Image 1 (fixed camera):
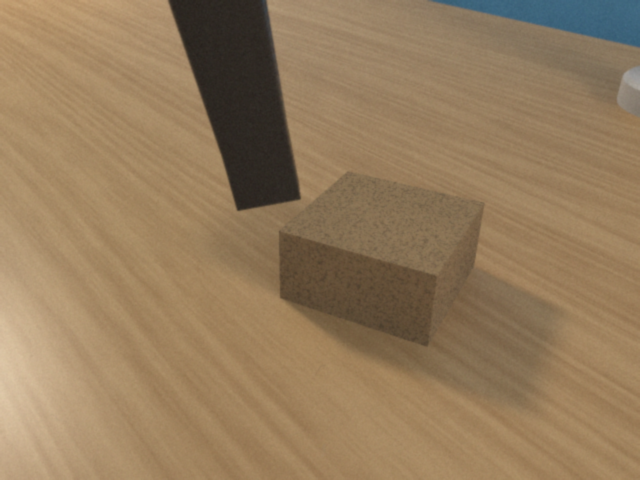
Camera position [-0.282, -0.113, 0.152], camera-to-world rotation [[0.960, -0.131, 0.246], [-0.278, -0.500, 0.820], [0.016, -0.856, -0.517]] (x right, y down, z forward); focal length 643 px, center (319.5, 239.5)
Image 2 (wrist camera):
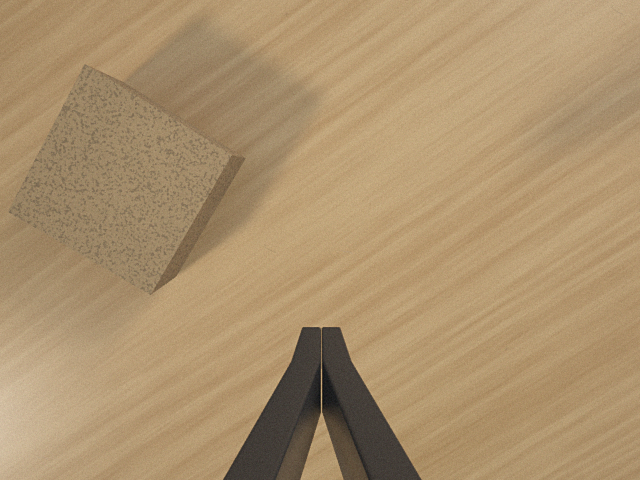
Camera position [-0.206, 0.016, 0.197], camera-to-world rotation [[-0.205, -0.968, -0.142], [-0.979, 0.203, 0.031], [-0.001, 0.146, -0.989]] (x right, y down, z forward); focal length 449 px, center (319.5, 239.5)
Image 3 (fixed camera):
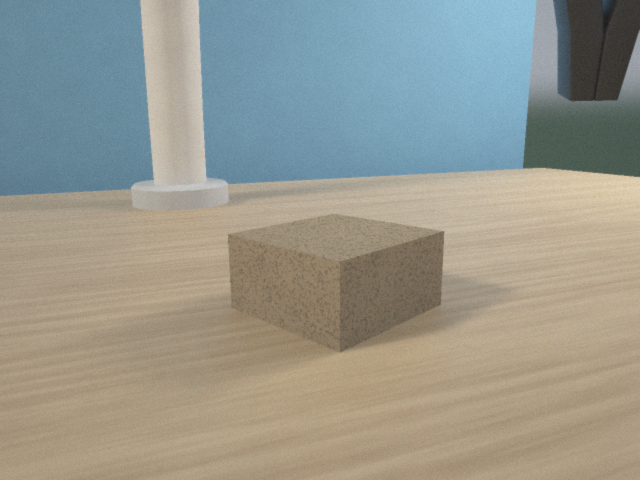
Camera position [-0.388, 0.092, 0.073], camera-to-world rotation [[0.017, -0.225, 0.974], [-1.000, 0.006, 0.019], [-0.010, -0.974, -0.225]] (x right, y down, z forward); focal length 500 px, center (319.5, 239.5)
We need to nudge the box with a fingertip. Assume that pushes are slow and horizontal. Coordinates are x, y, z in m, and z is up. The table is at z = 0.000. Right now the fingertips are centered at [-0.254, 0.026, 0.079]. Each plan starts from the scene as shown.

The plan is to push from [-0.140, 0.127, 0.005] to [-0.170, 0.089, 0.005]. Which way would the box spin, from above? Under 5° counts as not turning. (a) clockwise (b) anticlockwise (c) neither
a

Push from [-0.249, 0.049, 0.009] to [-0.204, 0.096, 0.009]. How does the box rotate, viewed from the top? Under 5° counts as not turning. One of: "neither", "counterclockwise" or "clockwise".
clockwise

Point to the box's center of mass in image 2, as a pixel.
[135, 182]

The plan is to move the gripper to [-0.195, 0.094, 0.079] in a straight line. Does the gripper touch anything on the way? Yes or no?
No

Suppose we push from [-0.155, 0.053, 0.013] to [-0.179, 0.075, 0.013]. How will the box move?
It slides along with almost no turn.

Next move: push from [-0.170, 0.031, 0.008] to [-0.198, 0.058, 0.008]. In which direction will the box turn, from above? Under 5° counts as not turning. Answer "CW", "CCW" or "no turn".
CW

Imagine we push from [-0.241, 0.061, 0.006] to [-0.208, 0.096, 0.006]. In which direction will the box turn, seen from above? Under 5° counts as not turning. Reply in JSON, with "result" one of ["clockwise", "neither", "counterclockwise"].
{"result": "clockwise"}

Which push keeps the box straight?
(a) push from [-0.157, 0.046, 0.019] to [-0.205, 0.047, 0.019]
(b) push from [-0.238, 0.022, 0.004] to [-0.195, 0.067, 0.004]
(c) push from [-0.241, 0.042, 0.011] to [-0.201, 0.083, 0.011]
(c)

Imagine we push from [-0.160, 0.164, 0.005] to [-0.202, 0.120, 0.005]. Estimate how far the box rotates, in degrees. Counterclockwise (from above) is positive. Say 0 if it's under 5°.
25

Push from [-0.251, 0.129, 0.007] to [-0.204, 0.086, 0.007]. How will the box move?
It slides, and turns counterclockwise by about 20° (seen from above).
